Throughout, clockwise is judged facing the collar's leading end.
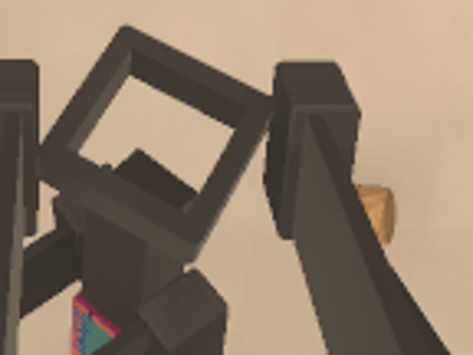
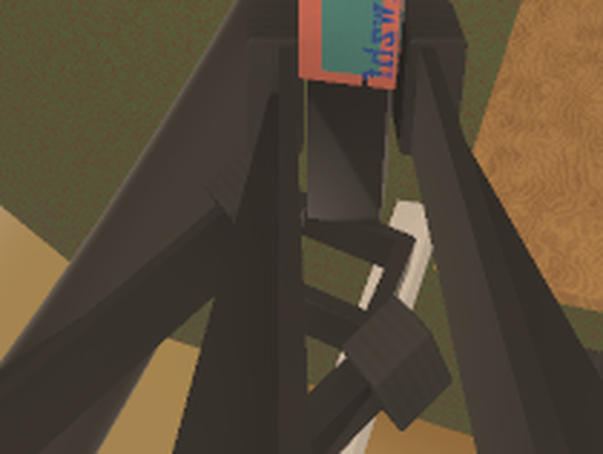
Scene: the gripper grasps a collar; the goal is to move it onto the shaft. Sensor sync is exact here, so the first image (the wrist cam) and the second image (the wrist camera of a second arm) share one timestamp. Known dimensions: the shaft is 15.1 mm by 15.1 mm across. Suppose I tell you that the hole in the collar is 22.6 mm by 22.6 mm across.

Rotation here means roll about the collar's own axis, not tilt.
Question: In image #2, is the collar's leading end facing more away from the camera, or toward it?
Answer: Toward
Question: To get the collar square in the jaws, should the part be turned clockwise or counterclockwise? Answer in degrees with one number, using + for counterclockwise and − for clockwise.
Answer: -31
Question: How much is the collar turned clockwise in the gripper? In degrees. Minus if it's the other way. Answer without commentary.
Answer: -31
